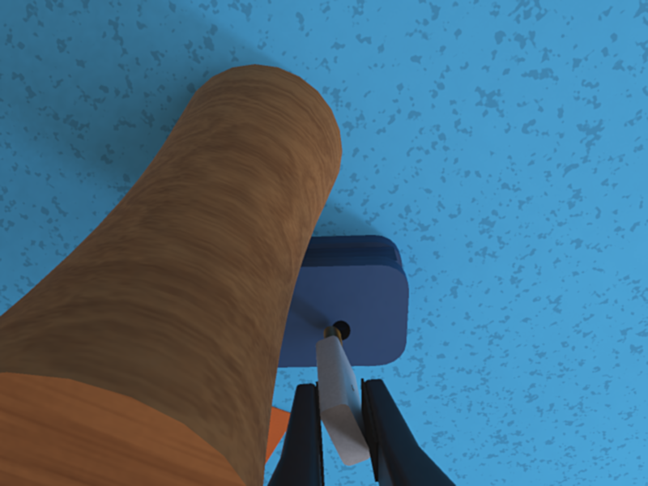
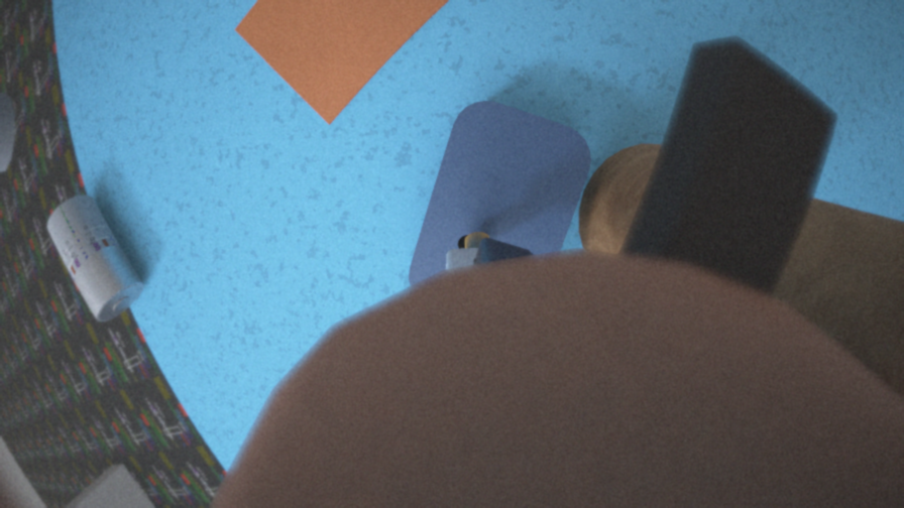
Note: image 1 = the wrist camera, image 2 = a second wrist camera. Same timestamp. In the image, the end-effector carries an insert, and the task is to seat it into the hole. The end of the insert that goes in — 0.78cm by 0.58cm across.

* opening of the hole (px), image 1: (340, 330)
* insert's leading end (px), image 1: (332, 335)
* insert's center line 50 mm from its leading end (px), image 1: (346, 435)
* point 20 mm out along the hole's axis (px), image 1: (341, 369)
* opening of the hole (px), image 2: (471, 246)
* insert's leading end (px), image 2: (477, 240)
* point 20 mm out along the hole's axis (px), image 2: (465, 261)
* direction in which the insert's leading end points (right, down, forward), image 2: [0.00, -0.34, 0.94]
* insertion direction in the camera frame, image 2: [0.13, -0.23, 0.96]
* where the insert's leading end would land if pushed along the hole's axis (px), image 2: (478, 238)
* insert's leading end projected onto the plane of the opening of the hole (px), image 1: (332, 327)

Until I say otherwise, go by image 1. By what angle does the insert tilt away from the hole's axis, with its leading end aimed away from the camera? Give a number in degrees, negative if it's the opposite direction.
9.1

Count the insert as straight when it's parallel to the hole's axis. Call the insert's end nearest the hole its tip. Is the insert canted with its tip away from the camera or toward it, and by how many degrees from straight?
Tip away from the camera, 9.1°

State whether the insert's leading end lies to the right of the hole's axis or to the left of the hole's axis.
left

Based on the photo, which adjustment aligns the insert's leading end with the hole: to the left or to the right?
right

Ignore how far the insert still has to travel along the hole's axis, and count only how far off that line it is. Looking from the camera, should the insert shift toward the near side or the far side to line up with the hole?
Far side

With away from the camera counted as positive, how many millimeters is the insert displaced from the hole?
-1.2 mm

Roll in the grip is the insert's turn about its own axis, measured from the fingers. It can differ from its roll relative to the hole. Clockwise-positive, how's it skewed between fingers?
-20.1°

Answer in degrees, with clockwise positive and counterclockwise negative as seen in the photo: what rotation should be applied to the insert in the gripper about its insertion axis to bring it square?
+20.1°

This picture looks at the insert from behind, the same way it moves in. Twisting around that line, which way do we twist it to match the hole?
Clockwise.

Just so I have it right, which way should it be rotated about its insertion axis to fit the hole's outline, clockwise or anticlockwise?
Clockwise

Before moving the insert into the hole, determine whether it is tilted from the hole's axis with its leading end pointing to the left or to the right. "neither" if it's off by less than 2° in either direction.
left

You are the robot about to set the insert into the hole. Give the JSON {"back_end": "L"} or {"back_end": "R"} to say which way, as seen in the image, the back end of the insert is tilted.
{"back_end": "R"}

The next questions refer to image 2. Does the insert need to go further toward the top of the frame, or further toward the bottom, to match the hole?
Further toward the bottom

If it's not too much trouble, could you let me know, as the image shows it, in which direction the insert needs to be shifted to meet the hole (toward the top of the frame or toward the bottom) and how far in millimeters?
Toward the bottom of the frame, 2.6 mm

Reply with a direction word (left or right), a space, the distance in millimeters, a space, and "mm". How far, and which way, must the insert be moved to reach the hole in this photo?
left 2.1 mm

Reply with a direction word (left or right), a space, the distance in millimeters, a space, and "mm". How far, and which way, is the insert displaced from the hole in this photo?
right 2.1 mm
